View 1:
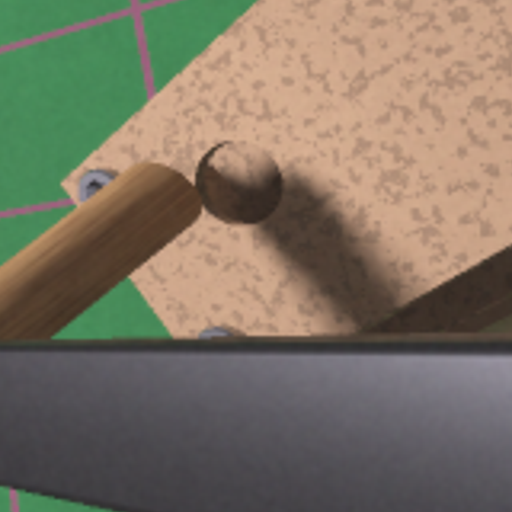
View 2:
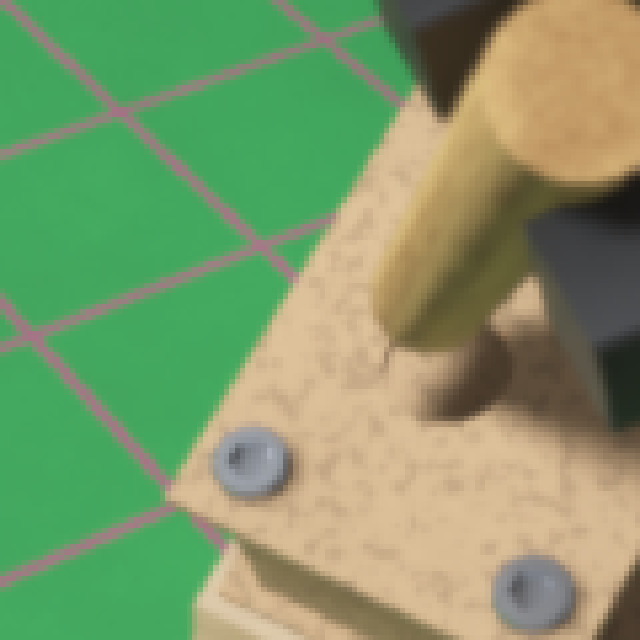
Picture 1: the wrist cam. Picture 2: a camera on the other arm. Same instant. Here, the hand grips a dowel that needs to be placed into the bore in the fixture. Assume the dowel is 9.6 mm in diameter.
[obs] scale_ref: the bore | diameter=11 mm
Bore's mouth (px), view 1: (237, 183)
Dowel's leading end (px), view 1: (160, 195)
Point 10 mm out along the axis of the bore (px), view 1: (174, 193)
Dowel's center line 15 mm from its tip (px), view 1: (79, 258)
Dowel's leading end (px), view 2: (430, 294)
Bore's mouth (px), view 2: (447, 365)
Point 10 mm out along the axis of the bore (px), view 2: (432, 310)
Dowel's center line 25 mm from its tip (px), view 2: (465, 245)
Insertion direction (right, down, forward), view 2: [0.22, 0.42, 0.88]
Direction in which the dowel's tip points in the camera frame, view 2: [0.01, 0.09, 1.00]
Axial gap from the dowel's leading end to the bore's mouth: 12.4 mm
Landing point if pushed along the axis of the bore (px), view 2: (449, 364)
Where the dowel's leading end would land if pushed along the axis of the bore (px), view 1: (238, 183)
